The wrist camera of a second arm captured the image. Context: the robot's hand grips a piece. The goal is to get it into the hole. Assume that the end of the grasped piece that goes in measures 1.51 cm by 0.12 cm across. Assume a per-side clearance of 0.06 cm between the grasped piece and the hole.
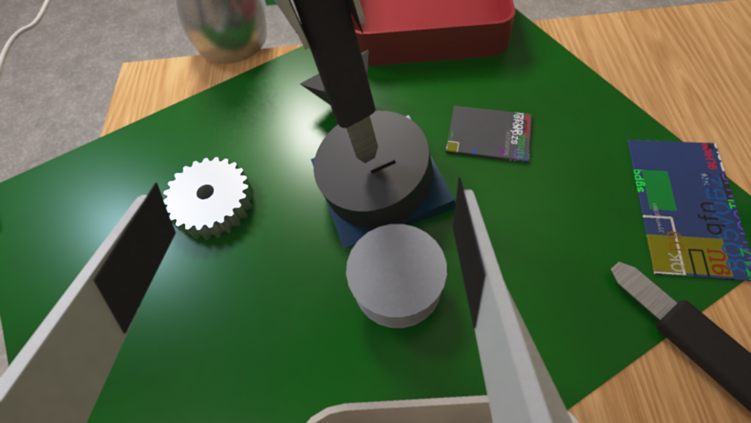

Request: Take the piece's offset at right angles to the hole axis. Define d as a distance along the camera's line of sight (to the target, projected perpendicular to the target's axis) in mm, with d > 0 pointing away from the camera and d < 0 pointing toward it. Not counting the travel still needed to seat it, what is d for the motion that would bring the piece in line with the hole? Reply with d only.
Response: -5
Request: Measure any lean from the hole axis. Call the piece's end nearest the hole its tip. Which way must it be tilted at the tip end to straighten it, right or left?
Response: right
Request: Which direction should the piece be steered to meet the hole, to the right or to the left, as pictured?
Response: It should be steered to the right.
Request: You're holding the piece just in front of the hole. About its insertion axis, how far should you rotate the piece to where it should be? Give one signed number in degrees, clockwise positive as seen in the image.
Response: +11°
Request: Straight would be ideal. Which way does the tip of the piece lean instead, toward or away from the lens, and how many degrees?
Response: Toward the lens, 8°
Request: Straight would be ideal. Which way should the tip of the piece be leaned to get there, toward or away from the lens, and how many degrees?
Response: Away from the lens, 8°
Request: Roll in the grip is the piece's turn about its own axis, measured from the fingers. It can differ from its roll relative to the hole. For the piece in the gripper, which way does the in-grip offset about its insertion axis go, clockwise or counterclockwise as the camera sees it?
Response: counterclockwise
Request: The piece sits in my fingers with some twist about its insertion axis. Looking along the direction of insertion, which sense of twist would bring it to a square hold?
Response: Clockwise
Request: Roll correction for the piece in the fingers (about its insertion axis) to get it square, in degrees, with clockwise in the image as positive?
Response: 11°
